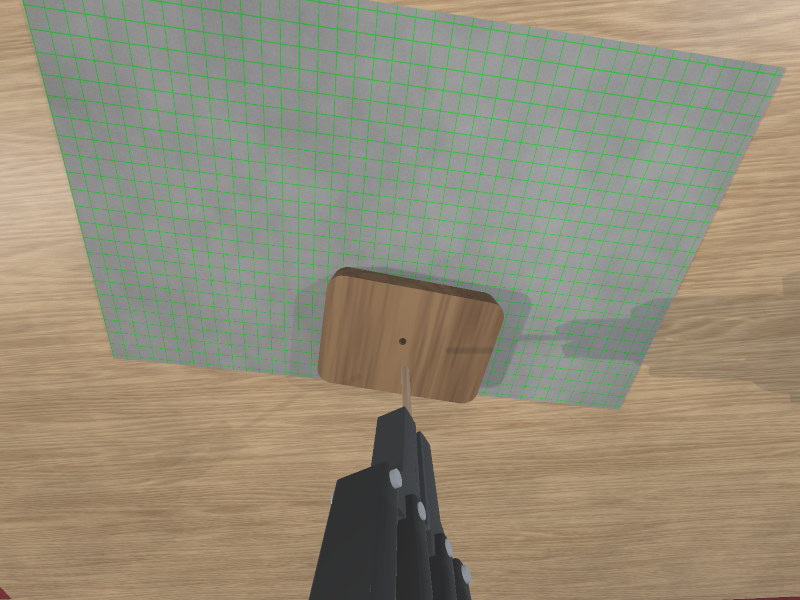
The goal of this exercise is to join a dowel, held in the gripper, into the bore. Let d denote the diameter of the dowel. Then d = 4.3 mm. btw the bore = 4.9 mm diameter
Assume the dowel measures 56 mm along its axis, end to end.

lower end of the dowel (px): [405, 369]
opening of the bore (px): [402, 341]
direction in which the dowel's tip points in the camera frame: [-0.01, -0.36, 0.93]
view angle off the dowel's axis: 34 deg
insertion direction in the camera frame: [0.00, -0.37, 0.93]
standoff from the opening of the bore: 21.3 mm
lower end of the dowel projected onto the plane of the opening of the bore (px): [404, 349]
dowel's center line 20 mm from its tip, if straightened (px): [405, 392]
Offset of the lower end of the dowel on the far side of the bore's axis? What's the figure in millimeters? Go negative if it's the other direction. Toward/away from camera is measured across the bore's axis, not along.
+5.9
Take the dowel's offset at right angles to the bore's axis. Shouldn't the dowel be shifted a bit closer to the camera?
Yes
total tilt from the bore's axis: 1 deg
